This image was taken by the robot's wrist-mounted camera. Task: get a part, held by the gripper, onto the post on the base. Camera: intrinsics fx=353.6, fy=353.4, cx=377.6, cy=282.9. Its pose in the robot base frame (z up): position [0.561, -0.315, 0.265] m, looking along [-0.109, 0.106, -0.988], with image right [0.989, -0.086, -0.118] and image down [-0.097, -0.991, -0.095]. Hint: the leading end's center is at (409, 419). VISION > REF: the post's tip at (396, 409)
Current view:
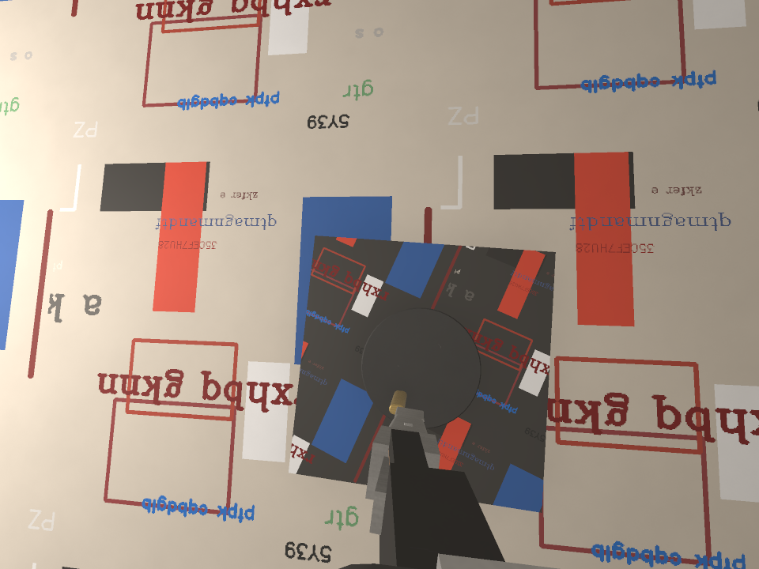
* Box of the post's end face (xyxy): [390, 405, 403, 414]
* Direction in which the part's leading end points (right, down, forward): [0.12, 0.10, 0.99]
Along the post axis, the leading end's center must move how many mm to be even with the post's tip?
Unclear from nearly end-on: roughly 0 to 20 mm. A side view would help.
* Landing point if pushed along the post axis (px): (409, 411)
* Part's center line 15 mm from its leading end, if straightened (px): (408, 427)
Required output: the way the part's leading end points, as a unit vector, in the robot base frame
[0.00, 0.00, -1.00]
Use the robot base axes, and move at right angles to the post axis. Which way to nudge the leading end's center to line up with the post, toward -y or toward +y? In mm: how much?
+y, 1.4 mm
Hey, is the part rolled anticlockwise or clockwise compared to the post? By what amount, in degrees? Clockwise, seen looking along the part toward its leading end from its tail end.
Clockwise, 2 deg
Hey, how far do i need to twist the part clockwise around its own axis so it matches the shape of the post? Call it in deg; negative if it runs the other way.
-2
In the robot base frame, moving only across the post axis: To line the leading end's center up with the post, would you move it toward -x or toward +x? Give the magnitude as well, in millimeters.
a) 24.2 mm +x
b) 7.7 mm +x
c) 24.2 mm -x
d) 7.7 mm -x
d
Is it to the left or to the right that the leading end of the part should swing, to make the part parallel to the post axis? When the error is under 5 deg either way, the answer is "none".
none
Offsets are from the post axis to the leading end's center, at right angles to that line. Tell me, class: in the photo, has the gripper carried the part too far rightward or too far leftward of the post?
It has carried it too far rightward.
